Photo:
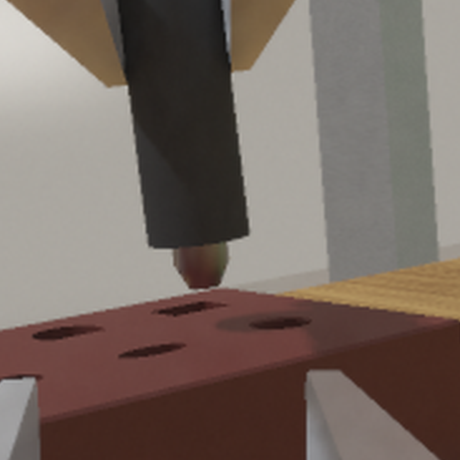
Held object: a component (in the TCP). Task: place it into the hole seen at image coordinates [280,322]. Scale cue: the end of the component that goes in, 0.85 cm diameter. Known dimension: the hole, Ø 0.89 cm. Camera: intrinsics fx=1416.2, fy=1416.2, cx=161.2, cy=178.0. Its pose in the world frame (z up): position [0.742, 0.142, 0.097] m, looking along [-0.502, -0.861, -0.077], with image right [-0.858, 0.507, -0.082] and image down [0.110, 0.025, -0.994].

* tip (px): (204, 286)
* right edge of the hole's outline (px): (309, 320)
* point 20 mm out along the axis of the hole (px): (270, 191)
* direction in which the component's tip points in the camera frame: [0.12, 0.99, 0.08]
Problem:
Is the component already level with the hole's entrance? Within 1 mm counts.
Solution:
no
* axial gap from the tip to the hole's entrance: 6.3 mm
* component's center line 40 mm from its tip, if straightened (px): (183, 22)
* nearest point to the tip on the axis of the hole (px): (277, 282)
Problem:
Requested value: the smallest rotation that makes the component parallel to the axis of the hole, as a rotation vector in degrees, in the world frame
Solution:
[-1, -2, 0]
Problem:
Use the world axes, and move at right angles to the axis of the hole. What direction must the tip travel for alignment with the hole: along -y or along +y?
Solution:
+y
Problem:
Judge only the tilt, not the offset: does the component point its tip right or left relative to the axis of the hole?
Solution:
right
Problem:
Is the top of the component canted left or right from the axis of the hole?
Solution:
left
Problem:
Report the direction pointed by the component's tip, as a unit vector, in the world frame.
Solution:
[-0.04, 0.02, -1.00]
